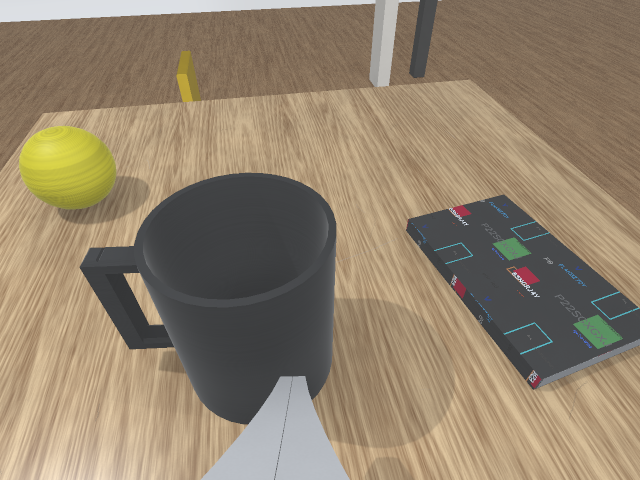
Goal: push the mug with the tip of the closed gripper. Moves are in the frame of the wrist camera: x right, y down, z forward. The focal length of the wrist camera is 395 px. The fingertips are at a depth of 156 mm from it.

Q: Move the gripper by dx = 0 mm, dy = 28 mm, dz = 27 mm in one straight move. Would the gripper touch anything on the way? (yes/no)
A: no
